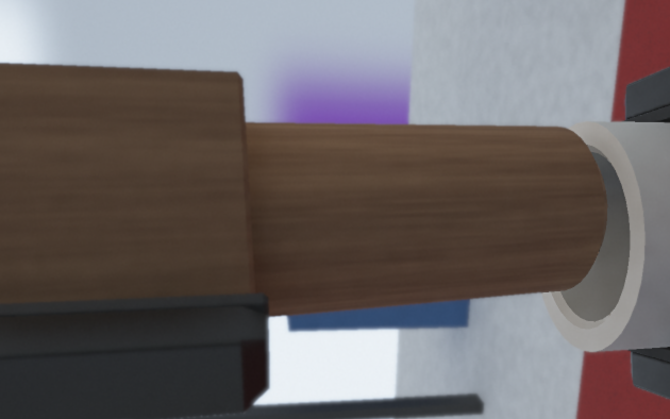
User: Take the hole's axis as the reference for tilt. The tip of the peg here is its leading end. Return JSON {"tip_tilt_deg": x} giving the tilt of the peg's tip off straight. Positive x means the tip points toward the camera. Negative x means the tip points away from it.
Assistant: {"tip_tilt_deg": -8}
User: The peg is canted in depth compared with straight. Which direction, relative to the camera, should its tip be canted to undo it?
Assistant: Toward the camera
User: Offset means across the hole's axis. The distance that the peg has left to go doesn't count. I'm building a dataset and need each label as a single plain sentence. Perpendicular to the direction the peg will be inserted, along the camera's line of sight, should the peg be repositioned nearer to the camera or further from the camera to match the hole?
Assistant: It should be repositioned further from the camera.
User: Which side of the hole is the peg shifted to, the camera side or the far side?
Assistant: The camera side, 2.1 mm.
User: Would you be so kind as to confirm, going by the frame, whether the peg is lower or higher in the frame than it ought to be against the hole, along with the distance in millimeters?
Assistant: Higher, 3.7 mm
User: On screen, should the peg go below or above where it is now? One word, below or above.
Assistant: below
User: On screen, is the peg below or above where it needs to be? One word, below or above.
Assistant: above
